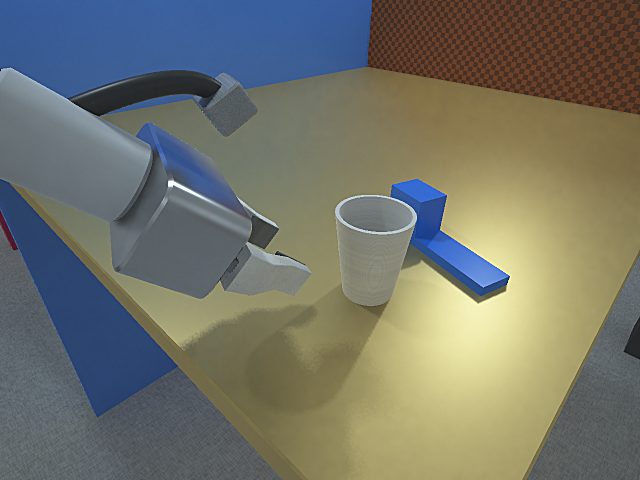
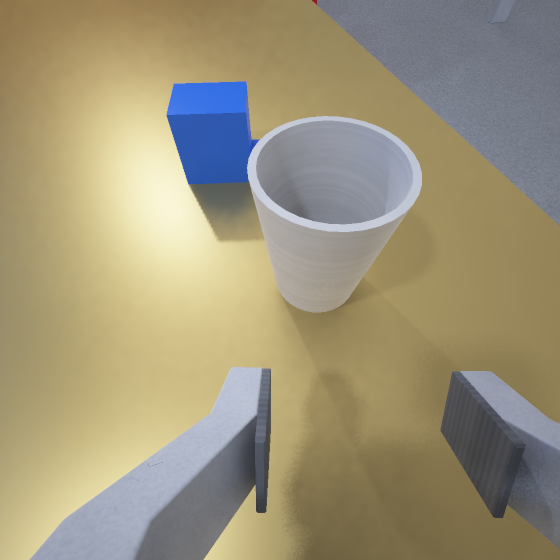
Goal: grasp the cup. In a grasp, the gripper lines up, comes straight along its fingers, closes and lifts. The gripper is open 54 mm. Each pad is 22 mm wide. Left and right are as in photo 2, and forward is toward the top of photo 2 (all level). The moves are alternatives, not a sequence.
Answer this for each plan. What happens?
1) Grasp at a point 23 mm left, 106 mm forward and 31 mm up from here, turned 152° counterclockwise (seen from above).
The fingers miss it, and close on air.
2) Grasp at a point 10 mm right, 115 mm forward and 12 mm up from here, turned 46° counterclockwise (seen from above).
It's held firmly, and lifts cleanly.
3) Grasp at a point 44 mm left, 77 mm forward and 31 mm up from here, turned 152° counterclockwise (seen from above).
The fingers miss it, and close on air.
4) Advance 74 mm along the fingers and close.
A finger catches its edge, and pushes it aside.
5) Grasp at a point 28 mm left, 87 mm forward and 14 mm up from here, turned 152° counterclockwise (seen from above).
It's held firmly, and lifts cleanly.
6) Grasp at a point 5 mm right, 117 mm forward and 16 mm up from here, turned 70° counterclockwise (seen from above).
It's held firmly, and lifts cleanly.
